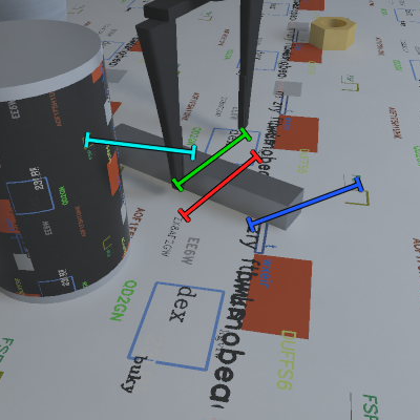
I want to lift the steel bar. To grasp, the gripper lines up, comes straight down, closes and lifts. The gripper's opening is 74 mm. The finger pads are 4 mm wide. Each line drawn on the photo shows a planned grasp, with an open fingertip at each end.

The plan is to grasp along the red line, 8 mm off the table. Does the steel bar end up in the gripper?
Yes
